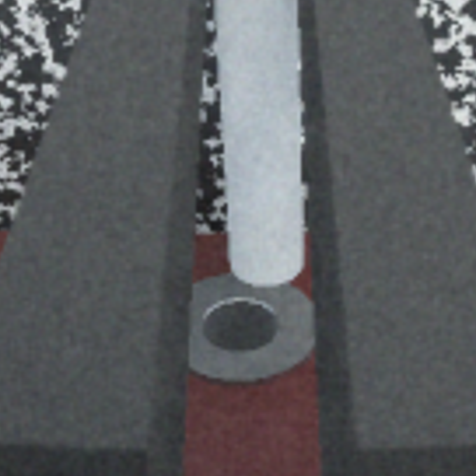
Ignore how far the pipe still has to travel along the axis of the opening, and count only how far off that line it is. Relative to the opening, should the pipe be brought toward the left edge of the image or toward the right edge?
It should be brought toward the left edge.
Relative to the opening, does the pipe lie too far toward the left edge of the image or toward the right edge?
It lies too far toward the right edge.
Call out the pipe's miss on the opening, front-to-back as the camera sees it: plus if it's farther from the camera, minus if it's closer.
-3.3 mm
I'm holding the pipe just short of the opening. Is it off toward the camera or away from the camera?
It's off toward the camera.
